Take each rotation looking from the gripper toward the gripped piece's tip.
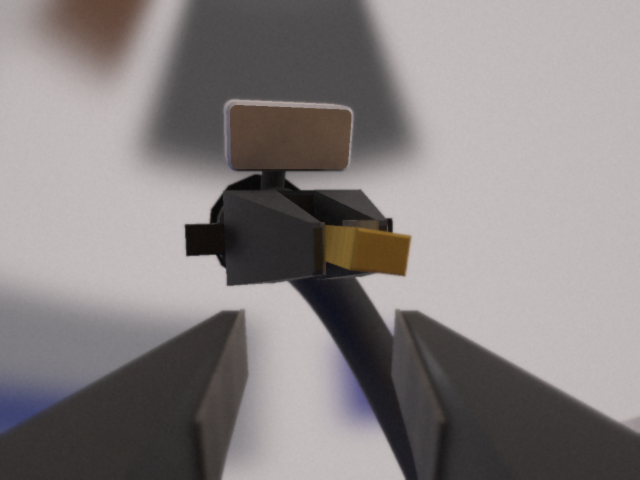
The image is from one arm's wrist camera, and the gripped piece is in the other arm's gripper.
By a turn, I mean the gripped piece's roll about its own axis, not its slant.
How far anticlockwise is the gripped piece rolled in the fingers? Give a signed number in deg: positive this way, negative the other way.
10
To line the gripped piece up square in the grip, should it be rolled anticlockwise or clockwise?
clockwise
